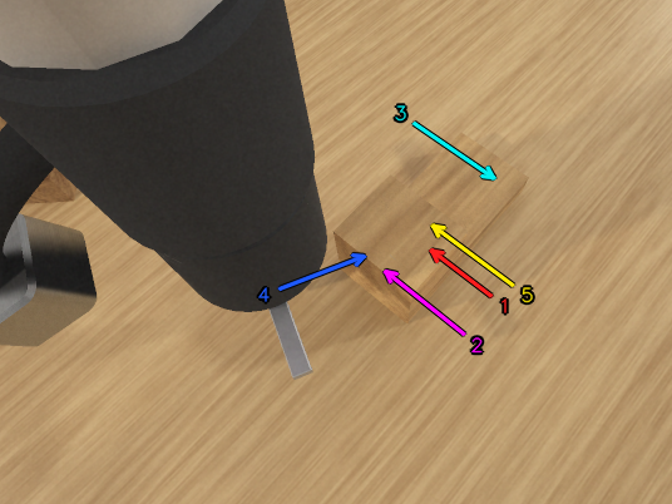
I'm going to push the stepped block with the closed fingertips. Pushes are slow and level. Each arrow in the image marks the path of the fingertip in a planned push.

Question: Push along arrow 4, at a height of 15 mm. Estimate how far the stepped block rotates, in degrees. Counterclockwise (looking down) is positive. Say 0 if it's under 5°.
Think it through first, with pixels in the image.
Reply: The push goes from (280, 288) to (364, 256).
In the image, it goes mostly right.
The center of mass is at (421, 232).
The push's line passes through the center of mass.
Pushing right, through the center of mass, slides it with almost no turn.
Answer: 0
